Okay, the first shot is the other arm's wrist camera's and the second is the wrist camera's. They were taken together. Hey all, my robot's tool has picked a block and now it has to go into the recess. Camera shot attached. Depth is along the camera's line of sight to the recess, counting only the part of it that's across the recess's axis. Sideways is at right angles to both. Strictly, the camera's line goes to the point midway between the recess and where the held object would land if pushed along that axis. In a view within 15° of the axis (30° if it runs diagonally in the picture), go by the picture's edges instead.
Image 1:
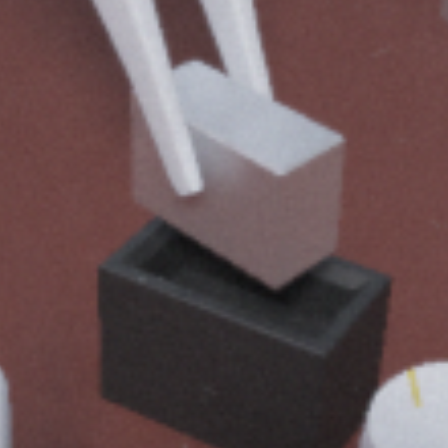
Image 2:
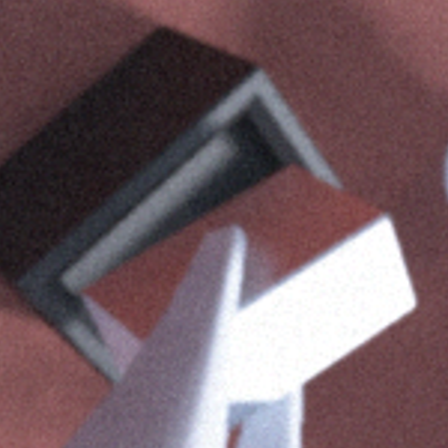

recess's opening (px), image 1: (245, 269)
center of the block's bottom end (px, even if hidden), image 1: (232, 227)
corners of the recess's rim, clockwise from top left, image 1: (136, 259), (184, 216), (355, 279), (312, 328)
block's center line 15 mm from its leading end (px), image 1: (234, 142)
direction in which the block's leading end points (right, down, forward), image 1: [-0.01, 0.79, 0.61]
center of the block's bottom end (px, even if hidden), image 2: (207, 267)
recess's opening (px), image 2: (194, 234)
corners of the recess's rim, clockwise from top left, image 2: (67, 283), (254, 113), (308, 190), (134, 355)
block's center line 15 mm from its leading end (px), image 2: (273, 313)
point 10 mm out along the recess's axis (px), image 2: (234, 260)
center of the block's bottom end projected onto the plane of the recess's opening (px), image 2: (180, 249)
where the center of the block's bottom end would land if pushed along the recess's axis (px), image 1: (231, 265)
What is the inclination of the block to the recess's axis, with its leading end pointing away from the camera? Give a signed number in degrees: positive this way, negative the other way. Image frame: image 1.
2
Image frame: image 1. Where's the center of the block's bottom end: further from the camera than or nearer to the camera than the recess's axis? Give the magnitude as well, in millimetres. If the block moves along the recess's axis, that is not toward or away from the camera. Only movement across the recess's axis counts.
1.0 mm further
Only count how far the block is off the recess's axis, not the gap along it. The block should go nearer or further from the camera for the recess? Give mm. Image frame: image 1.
Nearer, 1.0 mm.
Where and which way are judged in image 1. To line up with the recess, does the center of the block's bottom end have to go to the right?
yes
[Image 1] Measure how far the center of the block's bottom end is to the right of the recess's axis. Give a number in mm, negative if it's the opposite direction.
-2.2
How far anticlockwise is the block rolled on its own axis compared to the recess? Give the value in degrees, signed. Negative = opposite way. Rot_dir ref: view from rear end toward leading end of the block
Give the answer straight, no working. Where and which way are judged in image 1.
-14
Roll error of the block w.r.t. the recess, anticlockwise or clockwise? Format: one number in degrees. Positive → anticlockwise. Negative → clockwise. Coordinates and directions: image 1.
-14
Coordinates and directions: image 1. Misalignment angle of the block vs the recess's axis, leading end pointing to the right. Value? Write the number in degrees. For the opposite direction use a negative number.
1
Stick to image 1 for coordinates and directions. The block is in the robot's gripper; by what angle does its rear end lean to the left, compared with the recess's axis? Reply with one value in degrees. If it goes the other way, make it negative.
1
